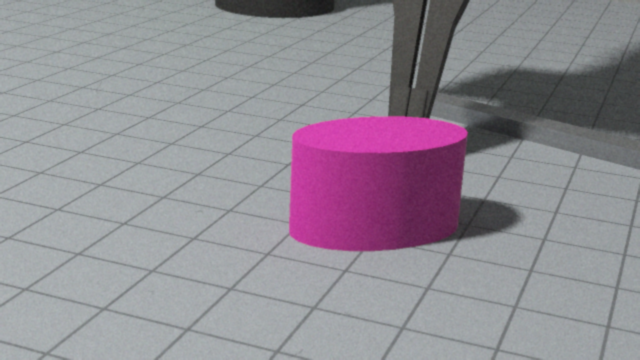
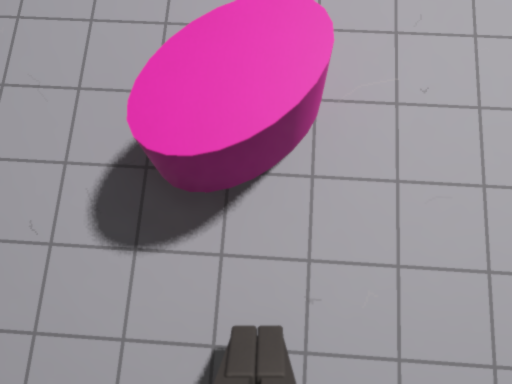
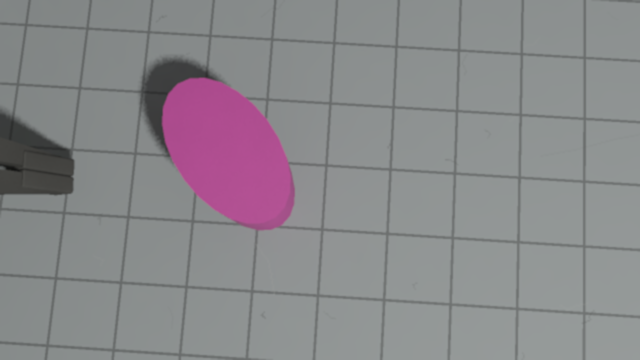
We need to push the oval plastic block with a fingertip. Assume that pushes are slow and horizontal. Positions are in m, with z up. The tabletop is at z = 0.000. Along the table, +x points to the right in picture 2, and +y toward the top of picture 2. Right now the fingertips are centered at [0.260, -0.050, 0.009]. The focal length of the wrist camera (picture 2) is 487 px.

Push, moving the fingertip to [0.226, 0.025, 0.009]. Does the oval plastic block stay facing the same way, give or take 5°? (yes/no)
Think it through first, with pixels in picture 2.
The push goes from [257, 343] to [156, 106].
In picture 2, it goes mostly up.
The center of mass is at [236, 99]. Projected to the push's height, it's at [238, 112].
The push's line passes left of the center of mass.
Pushing up, left of the center of mass, turns it clockwise.
Answer: no
